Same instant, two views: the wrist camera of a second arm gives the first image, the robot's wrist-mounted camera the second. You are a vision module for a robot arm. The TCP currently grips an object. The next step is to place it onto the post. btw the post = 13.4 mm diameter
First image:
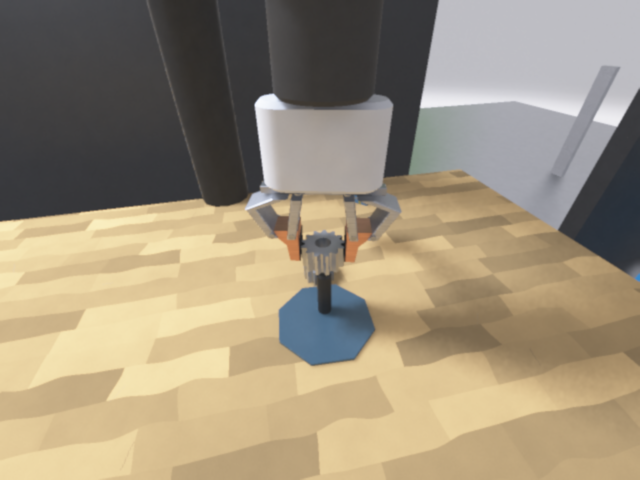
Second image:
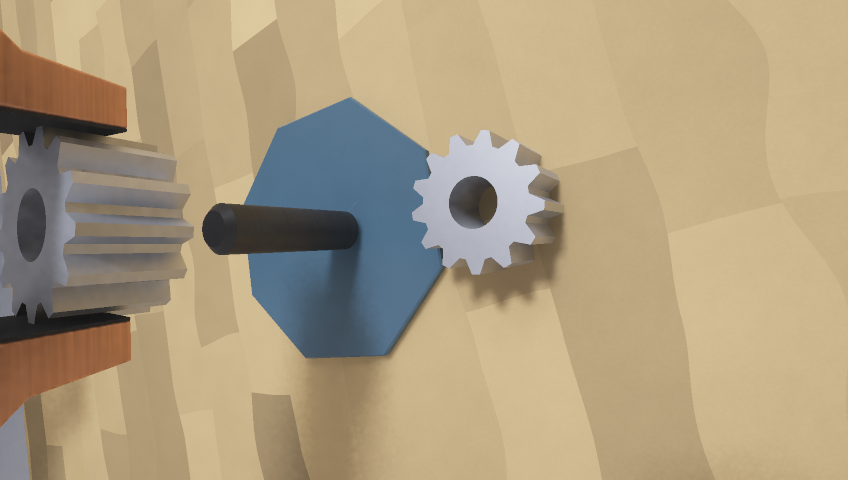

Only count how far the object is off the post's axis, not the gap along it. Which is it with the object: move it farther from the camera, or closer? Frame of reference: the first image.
Move it farther from the camera, 1.0 mm.
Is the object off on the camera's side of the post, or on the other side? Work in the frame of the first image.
the camera's side
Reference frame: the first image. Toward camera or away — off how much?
1.0 mm toward the camera.
